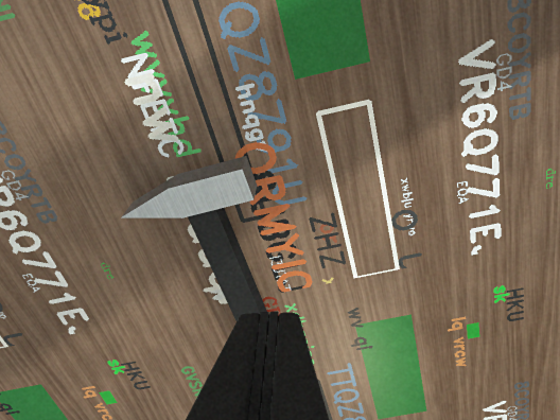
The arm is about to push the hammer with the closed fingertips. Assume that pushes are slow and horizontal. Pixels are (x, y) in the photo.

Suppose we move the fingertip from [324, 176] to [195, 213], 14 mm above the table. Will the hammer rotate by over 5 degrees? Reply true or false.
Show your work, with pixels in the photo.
In the photo, it goes mostly left.
The center of mass is at [205, 205].
The push's line passes through the center of mass.
Pushing left, through the center of mass, slides it with almost no turn.
Answer: false
